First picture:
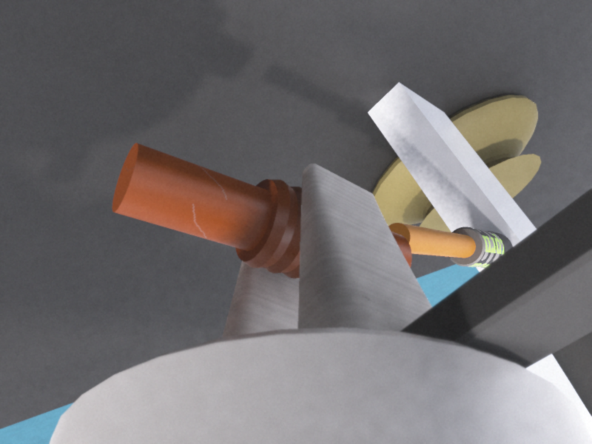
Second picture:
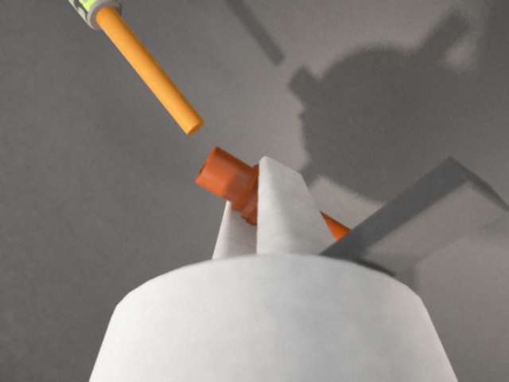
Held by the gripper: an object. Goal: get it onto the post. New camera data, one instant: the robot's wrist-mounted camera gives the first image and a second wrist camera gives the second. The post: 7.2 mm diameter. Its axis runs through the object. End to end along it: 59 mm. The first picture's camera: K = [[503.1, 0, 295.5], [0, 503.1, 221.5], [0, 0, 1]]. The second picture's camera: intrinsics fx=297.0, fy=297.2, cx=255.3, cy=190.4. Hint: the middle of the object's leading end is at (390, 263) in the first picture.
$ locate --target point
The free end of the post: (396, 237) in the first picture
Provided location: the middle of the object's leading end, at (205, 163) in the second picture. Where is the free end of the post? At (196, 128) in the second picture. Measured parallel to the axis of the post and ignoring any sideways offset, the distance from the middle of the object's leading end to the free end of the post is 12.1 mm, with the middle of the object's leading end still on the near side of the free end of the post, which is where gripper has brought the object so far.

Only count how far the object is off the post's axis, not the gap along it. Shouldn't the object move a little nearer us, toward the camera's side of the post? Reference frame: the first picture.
No
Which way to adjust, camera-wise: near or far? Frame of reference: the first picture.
Far.
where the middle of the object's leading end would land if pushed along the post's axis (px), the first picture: (414, 264)
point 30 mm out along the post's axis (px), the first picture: (327, 227)
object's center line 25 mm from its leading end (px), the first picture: (295, 233)
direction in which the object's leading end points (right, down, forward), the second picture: [-0.84, -0.48, -0.26]
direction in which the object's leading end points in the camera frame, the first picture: [0.83, 0.28, 0.48]
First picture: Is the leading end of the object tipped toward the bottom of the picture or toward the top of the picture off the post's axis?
down
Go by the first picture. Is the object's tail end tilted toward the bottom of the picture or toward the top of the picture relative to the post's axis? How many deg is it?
up, 10.8°
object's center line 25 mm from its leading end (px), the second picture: (270, 201)
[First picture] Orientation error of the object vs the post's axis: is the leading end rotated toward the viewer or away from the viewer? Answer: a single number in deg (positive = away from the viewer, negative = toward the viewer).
-22.2
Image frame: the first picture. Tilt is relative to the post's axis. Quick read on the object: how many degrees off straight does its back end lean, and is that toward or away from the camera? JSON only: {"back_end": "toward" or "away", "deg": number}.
{"back_end": "away", "deg": 22.2}
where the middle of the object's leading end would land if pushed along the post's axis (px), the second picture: (180, 133)
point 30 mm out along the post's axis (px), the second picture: (251, 198)
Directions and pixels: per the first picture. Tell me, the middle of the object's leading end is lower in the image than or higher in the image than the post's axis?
lower
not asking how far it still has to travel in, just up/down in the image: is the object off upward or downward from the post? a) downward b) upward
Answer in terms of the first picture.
a
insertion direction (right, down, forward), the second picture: [-0.62, -0.78, -0.04]
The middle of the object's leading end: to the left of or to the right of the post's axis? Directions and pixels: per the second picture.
left
